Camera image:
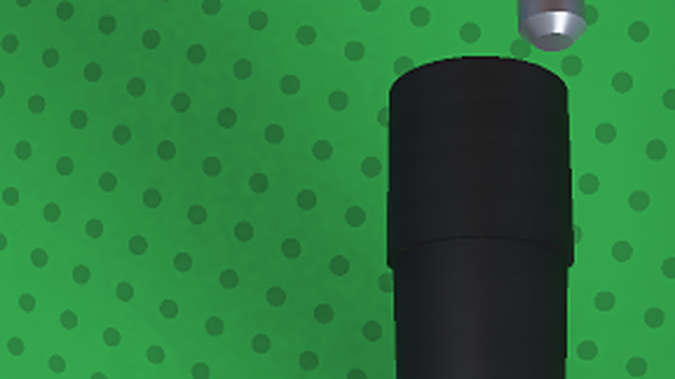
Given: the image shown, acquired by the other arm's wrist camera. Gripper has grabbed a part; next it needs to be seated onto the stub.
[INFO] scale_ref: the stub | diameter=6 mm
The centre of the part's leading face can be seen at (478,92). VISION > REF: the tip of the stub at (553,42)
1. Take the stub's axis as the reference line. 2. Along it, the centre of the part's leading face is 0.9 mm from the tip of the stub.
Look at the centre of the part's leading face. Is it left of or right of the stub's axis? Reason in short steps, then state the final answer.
Leading end at (478,92), stub at (553,42)
Gap along the axis ≈ 0.9 mm
Pushed straight on, it lands at (478,84)
Its miss has a component of 77.5 px left
Scale that way ≈ 11.28 px/mm
Offset = 77.5 / 11.28 = 6.9 mm
Answer: left
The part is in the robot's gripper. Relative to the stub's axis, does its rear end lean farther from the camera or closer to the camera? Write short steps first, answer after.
If it were straight, the part would be seen about 63° from end-on
It's seen about 66° from end-on
Its rear end leans 66 - 63 = 3° farther from the camera, so its leading end points closer to the camera
Answer: farther
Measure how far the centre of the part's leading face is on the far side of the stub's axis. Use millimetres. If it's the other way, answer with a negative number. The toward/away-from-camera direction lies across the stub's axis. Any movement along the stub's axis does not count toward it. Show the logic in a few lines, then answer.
Leading end at (478,92), stub at (553,42)
Gap along the axis ≈ 0.9 mm
Pushed straight on, it lands at (478,84)
Its miss has a component of 37.8 px farther from the camera
Scale that way ≈ 5.32 px/mm
Offset = 37.8 / 5.32 = 7.1 mm
Answer: 7.1
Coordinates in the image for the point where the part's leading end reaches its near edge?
(473,54)
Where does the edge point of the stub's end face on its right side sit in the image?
(573,41)
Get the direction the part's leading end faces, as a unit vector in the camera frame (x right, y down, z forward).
[0.01, -0.93, 0.36]
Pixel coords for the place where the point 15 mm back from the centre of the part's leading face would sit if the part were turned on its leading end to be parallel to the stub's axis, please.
(483,248)
